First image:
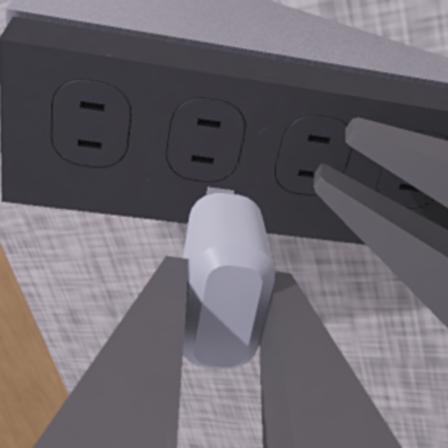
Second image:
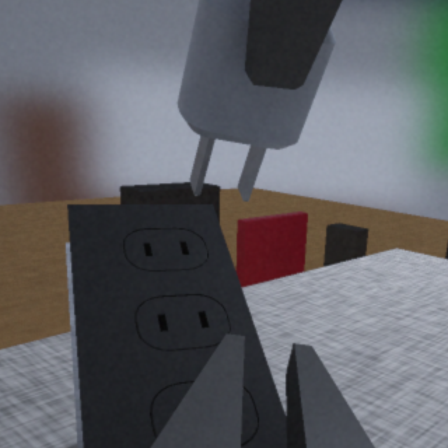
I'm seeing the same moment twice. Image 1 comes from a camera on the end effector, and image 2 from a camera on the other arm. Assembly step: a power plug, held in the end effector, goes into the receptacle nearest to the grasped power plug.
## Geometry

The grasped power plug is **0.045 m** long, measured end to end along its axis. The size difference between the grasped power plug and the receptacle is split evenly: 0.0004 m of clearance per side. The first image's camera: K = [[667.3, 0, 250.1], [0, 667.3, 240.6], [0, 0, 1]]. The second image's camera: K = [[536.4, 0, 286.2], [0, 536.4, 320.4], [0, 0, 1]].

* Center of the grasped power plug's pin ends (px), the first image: [216, 214]
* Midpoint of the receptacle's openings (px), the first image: [205, 141]
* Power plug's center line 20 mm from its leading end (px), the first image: [220, 254]
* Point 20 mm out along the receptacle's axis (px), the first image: [207, 174]
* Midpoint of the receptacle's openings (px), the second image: [183, 321]
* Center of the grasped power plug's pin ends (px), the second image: [219, 192]
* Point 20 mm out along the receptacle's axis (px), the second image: [188, 273]
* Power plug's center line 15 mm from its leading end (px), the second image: [235, 137]
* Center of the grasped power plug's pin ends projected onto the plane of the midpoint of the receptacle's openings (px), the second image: [200, 320]
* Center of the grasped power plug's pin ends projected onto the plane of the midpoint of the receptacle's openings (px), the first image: [210, 126]
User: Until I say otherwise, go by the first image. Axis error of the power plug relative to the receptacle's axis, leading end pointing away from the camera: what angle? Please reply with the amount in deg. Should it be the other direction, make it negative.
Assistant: +8
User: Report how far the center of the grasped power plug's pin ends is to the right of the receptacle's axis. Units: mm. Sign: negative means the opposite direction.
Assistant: +1.6
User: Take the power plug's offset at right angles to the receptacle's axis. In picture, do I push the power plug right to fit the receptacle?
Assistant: No
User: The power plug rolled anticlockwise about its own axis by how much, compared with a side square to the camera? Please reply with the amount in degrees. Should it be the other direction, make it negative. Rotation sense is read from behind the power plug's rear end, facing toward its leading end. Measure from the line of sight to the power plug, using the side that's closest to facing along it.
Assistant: -15
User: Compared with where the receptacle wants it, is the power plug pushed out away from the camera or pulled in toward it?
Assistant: Pulled in
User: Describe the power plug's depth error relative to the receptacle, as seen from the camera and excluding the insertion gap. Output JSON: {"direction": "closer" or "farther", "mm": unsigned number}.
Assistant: {"direction": "closer", "mm": 5.2}
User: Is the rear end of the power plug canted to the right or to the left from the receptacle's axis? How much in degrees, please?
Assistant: Right, 1 degree
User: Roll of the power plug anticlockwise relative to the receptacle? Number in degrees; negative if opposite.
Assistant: 0
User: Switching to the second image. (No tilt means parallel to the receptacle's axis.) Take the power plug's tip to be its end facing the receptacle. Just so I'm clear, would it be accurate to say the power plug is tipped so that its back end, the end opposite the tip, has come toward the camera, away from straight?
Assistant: No
